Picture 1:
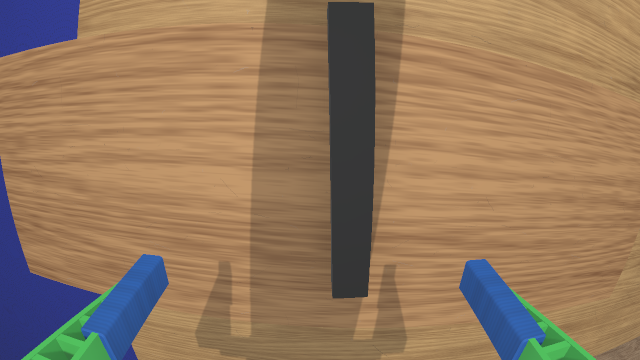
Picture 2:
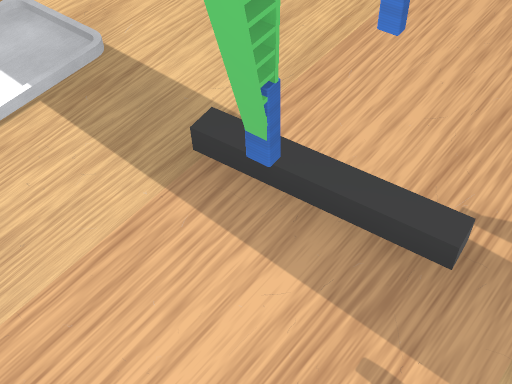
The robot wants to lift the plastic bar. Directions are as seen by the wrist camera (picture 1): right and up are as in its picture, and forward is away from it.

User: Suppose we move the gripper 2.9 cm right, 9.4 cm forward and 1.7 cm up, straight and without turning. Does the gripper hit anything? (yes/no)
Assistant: no
